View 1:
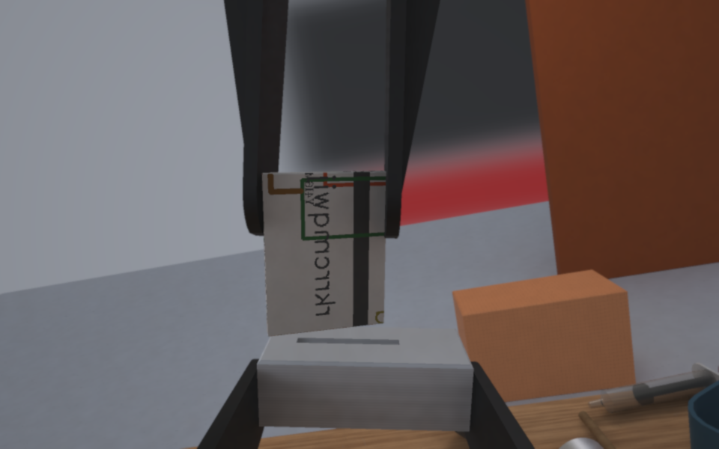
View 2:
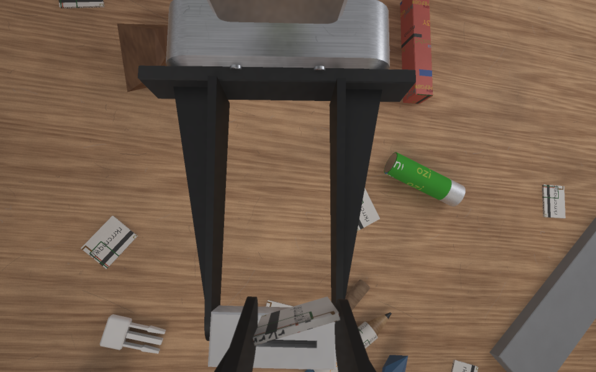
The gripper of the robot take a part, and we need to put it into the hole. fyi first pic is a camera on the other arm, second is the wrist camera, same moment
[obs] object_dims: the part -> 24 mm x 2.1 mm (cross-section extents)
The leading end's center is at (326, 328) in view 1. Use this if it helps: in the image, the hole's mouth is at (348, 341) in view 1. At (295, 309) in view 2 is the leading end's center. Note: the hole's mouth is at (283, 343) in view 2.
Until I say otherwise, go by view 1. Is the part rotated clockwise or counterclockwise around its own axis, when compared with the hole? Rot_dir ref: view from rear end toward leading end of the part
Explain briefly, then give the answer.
Across its leading end, its midline runs from (267, 334) to (382, 321)
Matched to the hole, that would run from (268, 327) to (385, 329)
So it's rolled about 17° counterclockwise
So: Counterclockwise
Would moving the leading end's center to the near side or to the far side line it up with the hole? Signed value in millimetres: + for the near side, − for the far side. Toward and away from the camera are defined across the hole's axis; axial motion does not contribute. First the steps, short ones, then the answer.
View 1: leading end at (326, 328), hole at (348, 341)
View 2: leading end at (295, 309), hole at (283, 343)
Let g be the gap along the axis, d the offset away from view 1's camera, and s the offset to the right in view 1
s ≈ -4.7 mm
In view 1 it looks 2.6 mm out along the axis: 0.9 g + 0.44 d + 0.01 s = 2.6
In view 2 it looks -11.5 mm out along the axis: 0.24 g + 0.96 d + 0.12 s = -11.5
Solving: g = 9.7 mm, d = -13.8 mm
So: -13.8
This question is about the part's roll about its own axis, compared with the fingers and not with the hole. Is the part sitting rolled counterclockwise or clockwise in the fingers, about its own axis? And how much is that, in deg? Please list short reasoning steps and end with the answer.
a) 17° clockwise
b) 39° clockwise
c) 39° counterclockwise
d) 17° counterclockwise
Across its leading end, its midline runs from (267, 334) to (382, 321)
Square in the fingers, that would run from (268, 327) to (385, 329)
So it's rolled about 17° counterclockwise
So: d
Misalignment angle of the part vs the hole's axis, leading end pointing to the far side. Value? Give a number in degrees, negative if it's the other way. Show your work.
If it were straight, the part would be seen about 65° from end-on
It's seen about 65° from end-on
Its rear end leans 65 - 65 = 0°
So: 0
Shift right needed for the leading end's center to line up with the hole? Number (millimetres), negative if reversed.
4.7
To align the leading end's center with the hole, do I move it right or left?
Right
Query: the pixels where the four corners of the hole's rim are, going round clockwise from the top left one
(297, 337), (398, 339), (399, 344), (296, 342)
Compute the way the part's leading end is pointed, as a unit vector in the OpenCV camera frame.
[-0.01, 0.98, 0.21]
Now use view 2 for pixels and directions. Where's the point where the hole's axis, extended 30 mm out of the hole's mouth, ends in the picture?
(281, 370)
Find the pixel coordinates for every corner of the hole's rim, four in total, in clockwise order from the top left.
(251, 339), (317, 340), (316, 348), (250, 346)
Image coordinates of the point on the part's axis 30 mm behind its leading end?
(296, 327)
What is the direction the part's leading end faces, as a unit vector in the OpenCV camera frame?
[-0.02, 0.16, 0.99]
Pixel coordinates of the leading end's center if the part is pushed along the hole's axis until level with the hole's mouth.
(295, 304)
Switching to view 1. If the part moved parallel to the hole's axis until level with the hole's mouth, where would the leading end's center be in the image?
(327, 371)
